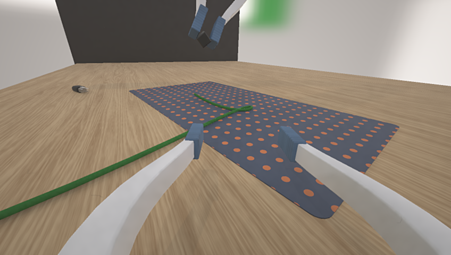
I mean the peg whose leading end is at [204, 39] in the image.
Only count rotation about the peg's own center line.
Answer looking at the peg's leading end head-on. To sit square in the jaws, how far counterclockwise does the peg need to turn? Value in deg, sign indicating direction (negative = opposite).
26.1

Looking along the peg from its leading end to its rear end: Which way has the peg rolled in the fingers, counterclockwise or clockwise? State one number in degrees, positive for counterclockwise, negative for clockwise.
-26.1

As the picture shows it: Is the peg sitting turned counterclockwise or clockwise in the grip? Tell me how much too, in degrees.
26.1° clockwise

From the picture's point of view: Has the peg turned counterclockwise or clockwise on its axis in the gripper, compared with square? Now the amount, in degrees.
26.1° clockwise
